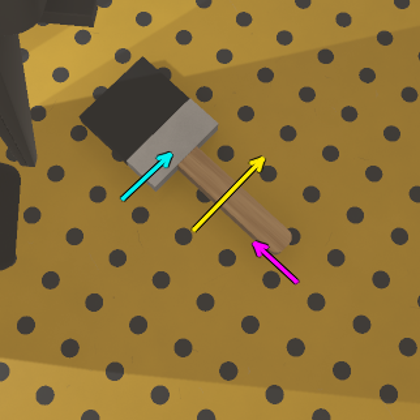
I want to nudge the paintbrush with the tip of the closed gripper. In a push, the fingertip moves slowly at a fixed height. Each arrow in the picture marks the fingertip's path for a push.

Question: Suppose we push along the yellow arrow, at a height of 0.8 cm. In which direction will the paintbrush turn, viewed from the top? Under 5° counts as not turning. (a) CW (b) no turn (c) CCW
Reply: c
